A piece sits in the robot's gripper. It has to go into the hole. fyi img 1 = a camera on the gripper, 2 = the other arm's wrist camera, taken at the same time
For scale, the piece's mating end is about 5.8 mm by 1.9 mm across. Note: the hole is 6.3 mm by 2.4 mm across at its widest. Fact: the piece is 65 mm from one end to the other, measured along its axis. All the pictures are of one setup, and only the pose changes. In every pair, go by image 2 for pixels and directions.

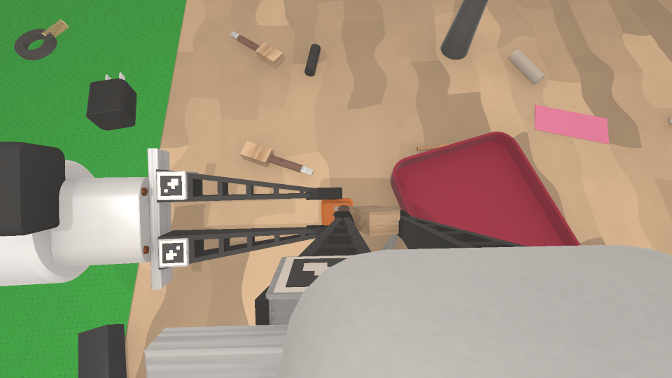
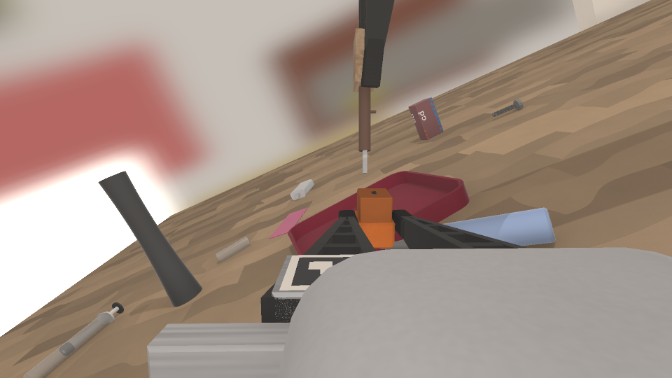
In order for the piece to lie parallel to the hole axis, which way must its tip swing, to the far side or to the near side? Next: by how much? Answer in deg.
far side, 16°
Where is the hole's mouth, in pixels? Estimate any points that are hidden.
[374, 192]
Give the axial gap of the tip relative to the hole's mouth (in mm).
9.4 mm

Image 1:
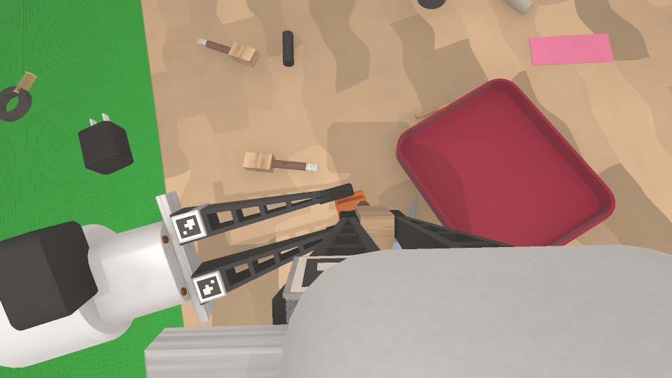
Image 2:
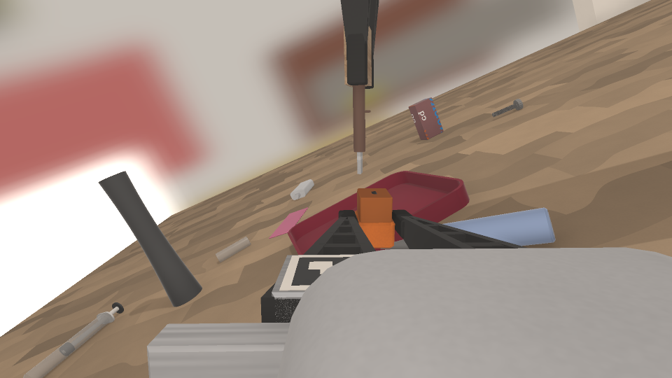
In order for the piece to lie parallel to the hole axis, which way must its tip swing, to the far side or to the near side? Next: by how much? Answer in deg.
far side, 1°
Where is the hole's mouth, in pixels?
[374, 192]
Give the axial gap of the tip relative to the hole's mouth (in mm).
8.3 mm

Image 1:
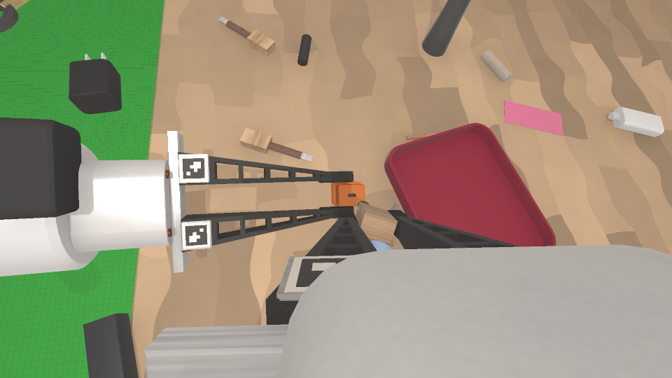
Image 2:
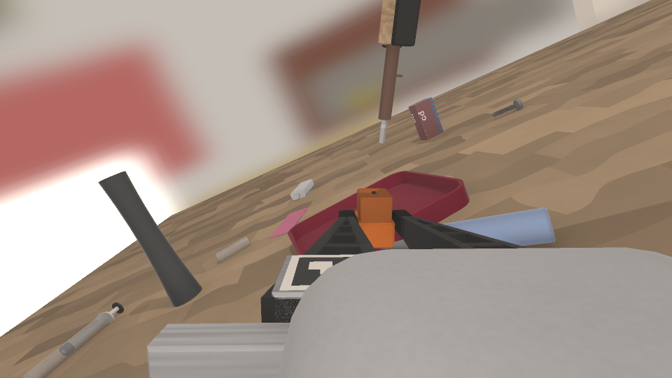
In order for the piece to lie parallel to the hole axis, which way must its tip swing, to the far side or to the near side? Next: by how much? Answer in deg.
near side, 8°
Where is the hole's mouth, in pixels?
[374, 192]
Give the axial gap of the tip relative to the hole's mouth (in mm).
23.9 mm

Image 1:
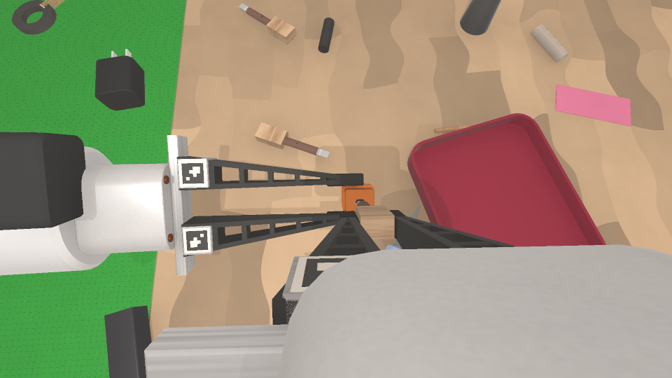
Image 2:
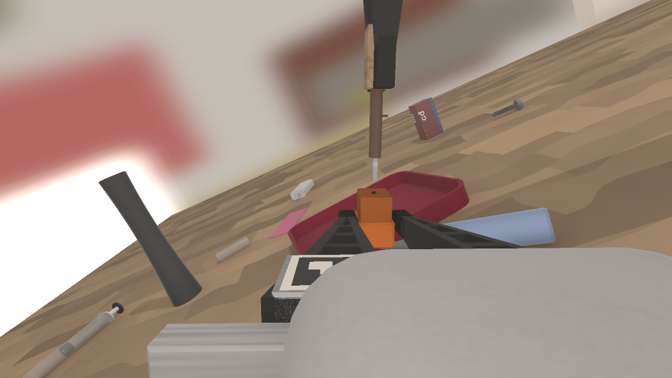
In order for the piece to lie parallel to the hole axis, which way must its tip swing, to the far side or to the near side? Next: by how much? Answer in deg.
0°
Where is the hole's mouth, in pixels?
[374, 192]
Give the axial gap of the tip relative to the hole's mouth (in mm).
6.4 mm

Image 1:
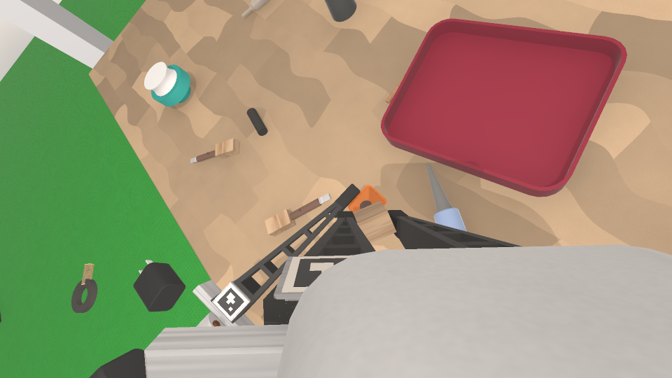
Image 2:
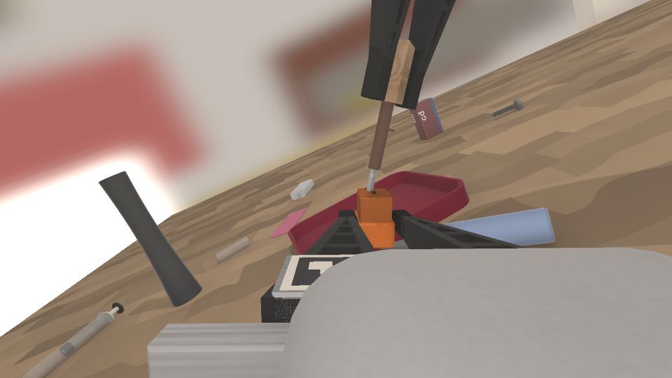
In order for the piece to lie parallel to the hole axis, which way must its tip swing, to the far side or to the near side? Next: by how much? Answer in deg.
0°
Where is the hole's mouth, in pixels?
[374, 192]
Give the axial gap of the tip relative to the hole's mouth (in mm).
1.4 mm
